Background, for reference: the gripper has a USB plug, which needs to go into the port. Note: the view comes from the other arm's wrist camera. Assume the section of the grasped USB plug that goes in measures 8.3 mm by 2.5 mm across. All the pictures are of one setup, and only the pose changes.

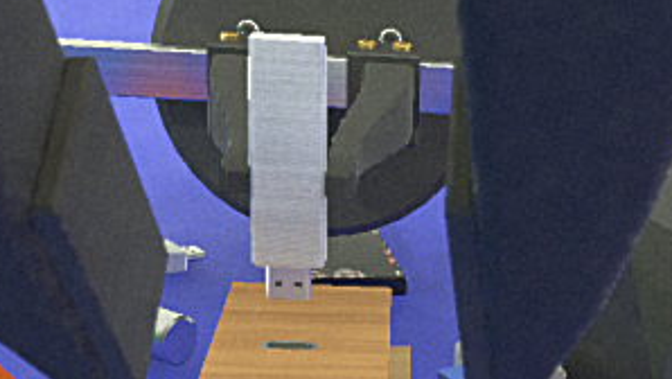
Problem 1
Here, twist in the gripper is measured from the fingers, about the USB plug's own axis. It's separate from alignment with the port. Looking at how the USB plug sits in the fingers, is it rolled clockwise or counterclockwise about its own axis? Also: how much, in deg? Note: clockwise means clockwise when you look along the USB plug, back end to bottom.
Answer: 0.0°
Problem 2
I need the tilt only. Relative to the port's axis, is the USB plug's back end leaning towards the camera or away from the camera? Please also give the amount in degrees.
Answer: 0.0°
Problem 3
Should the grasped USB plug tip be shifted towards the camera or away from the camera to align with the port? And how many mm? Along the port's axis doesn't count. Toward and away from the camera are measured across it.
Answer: 0.0 mm
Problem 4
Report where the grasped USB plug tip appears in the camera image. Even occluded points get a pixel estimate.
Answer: [289, 298]
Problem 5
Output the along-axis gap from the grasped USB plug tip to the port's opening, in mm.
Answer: 9.5

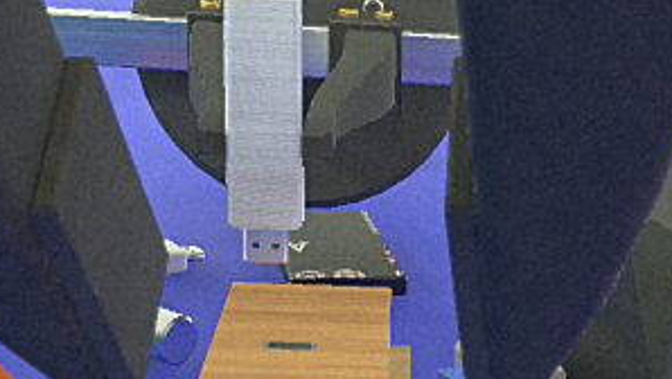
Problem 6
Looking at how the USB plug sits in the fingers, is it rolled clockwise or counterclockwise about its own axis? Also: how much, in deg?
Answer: 1.4° counterclockwise
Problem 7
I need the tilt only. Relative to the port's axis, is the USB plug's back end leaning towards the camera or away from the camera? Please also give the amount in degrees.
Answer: 0.0°
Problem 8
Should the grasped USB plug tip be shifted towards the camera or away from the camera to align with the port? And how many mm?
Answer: 2.2 mm towards
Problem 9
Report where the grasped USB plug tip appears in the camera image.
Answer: [266, 261]
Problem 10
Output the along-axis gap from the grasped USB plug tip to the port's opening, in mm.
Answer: 16.1

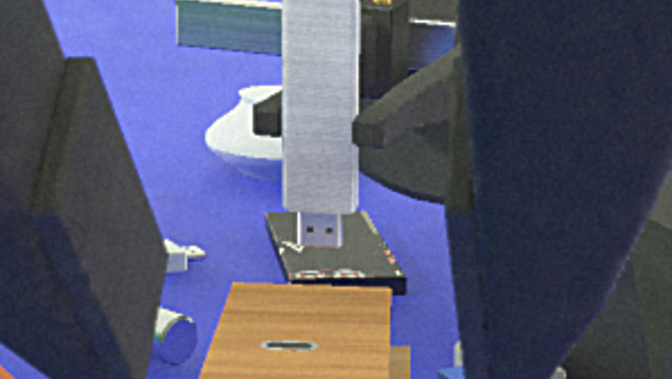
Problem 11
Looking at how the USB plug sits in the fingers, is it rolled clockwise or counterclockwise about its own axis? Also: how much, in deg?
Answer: 12.3° counterclockwise
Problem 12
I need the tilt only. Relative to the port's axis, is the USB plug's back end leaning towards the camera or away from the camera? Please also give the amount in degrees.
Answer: 0.1° towards
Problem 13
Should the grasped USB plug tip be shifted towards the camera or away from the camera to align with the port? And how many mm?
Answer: 2.6 mm towards
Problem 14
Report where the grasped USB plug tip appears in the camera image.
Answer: [320, 245]
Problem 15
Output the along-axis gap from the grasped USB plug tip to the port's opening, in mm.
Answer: 19.3
